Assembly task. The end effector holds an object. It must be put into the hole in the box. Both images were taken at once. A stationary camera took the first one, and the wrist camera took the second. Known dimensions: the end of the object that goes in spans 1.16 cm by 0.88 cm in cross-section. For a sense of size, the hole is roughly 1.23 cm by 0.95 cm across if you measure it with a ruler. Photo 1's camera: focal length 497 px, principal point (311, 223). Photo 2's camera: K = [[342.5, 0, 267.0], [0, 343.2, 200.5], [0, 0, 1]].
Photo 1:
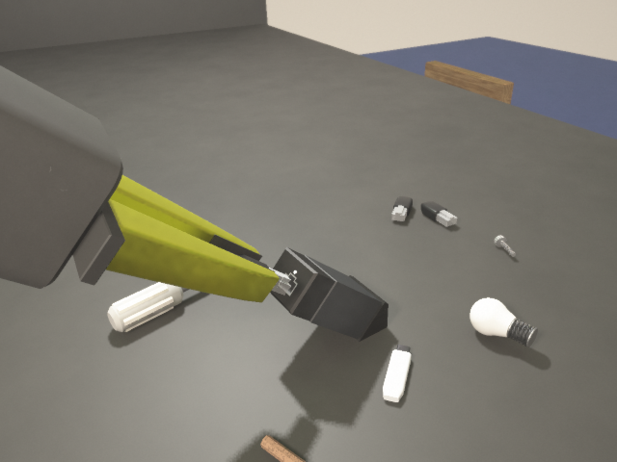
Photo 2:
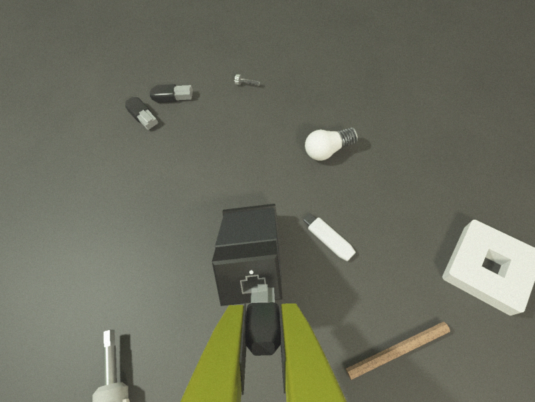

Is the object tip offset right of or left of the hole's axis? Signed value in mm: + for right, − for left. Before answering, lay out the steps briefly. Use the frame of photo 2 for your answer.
Tip at (263, 293), hole at (253, 285)
Gap along the axis ≈ 7.6 mm
Pushed straight in, it lands at (263, 284)
Its miss has a component of 9.5 px right
Scale that way ≈ 1.84 px/mm
Offset = 9.5 / 1.84 = 5.2 mm
=> 5.2

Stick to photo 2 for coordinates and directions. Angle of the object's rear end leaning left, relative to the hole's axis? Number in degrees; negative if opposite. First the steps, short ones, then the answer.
Tip at (263, 293)
30 mm back along its center line: (263, 333)
If it were straight, that would be at (263, 333)
The difference has a component of 0.0 px left
At about 2.27 px/mm, that's 0.0 / 2.27 = 0.0 mm
Its rear end leans asin(0.0 / 30) = 0° that way
=> 0

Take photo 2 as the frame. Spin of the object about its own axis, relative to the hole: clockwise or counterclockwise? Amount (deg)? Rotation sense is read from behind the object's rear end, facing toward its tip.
Clockwise, 5°

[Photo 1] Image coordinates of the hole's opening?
(287, 284)

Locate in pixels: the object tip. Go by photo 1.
(283, 285)

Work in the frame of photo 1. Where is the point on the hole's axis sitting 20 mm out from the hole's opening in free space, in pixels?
(264, 274)

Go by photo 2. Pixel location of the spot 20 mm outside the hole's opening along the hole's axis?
(252, 309)

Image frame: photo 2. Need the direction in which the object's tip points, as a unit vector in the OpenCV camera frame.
[-0.01, -0.34, 0.94]

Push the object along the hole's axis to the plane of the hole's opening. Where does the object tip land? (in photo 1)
(292, 288)

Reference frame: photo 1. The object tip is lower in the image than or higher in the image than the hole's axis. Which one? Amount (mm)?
Lower, 1.4 mm
